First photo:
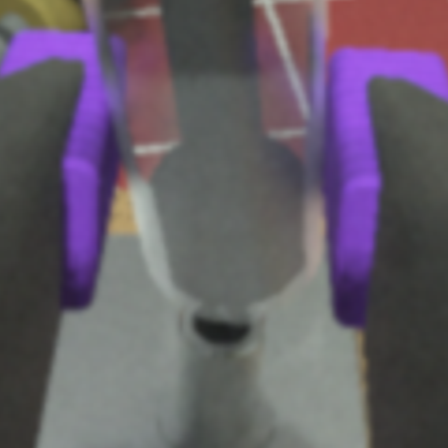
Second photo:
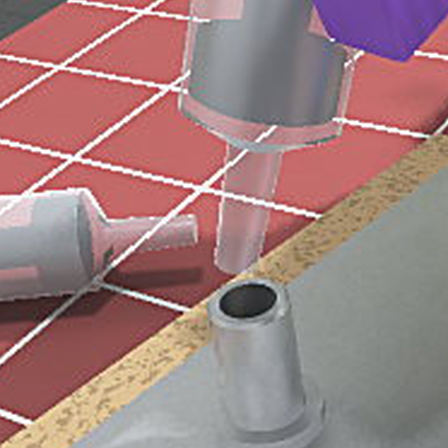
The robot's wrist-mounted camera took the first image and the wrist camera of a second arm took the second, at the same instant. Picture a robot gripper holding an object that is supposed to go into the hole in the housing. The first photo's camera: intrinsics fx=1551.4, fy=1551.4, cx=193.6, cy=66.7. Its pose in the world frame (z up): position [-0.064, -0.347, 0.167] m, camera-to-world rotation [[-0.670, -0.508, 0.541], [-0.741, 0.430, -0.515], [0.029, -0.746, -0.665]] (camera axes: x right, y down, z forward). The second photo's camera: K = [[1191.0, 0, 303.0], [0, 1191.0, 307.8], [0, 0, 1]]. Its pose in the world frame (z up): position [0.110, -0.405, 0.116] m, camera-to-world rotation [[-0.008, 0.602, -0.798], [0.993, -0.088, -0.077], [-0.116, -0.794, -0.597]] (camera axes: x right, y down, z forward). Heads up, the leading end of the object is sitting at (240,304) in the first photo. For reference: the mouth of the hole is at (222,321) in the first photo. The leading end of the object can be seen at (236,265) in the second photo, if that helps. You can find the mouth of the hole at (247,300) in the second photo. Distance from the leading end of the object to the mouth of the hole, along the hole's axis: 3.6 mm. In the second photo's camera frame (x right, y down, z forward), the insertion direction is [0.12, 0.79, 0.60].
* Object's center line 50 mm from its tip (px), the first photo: (212,54)
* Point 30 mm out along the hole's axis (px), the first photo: (235,109)
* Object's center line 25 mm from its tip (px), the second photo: (273,36)
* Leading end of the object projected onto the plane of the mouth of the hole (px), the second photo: (240,292)
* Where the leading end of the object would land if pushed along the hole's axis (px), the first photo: (239,326)
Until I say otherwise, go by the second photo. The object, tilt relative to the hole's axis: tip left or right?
Left
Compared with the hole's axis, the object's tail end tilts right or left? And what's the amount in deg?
Right, 18°
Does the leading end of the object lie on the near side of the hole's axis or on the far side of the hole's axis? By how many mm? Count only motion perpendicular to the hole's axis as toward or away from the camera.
Far side, 2 mm
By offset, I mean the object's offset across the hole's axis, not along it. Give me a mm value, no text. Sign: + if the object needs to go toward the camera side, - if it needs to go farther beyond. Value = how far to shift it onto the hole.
2
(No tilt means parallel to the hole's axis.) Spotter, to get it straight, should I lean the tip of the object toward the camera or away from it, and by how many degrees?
Away from the camera, 7°
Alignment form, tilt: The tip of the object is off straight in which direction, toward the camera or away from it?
The tip is off straight by 7° toward the camera.
